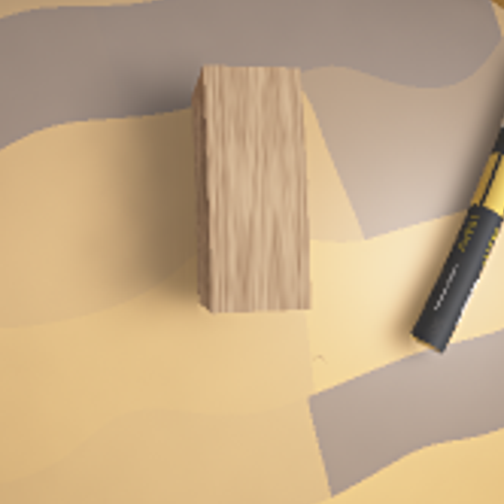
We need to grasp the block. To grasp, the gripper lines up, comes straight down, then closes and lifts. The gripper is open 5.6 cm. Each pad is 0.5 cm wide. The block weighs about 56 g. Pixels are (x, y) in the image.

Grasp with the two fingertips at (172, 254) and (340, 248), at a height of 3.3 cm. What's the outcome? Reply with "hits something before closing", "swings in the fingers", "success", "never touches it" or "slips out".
success
